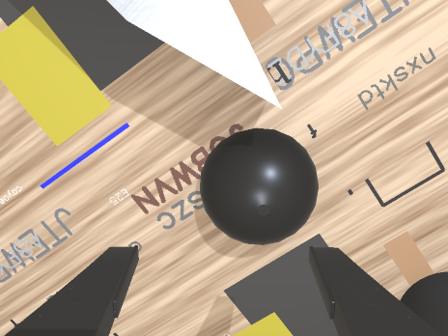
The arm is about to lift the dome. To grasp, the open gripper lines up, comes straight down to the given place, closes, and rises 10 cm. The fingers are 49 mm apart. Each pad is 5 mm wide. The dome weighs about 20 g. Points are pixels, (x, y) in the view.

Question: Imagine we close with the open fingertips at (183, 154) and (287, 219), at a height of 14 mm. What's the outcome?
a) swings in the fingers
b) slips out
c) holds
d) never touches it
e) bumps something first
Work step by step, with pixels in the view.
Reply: Way in: a finger hits the dome at (293, 223).
Answer: e
